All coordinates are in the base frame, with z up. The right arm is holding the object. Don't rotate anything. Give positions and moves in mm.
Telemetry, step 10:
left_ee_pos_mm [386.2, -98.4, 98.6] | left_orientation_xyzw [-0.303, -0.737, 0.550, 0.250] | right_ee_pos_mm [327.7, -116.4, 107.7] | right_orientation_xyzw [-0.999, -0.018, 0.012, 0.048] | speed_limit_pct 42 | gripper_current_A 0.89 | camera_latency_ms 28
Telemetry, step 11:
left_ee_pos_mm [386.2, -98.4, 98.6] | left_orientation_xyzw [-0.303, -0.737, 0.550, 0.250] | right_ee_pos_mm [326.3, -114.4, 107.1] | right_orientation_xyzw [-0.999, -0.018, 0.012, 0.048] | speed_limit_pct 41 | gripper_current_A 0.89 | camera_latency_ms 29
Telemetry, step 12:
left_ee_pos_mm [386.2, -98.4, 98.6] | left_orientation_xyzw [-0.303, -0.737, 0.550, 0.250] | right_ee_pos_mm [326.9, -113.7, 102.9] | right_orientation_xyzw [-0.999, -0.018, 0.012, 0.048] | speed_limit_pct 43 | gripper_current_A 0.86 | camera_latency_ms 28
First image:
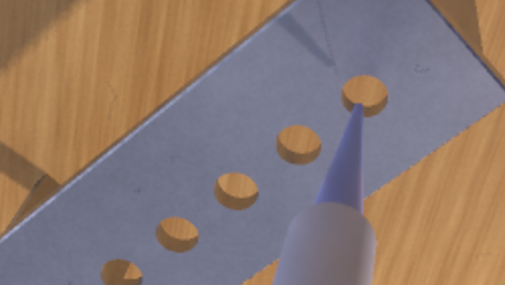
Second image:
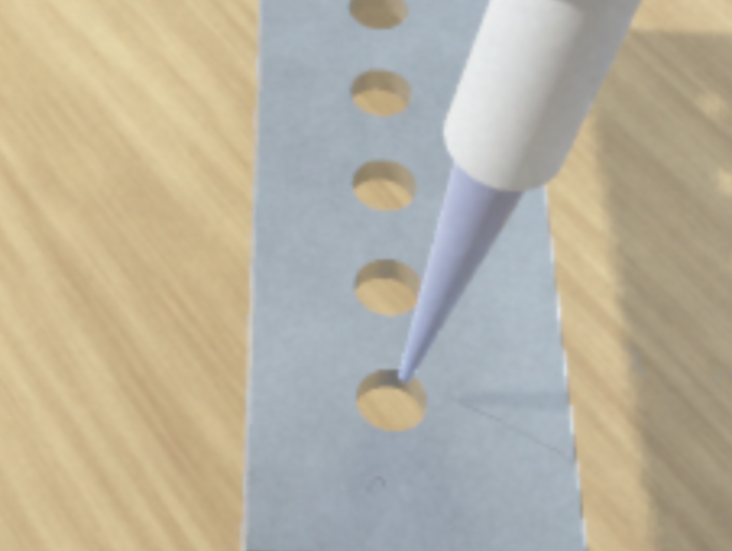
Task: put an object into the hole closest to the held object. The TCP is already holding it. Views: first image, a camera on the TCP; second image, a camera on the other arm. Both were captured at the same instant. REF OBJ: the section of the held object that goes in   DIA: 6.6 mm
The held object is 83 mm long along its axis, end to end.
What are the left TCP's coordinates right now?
[386.2, -98.4, 98.6]
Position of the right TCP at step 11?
[326.3, -114.4, 107.1]
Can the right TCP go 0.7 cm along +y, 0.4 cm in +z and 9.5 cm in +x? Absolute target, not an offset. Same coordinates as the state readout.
[421.9, -106.7, 106.9]
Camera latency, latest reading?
28 ms
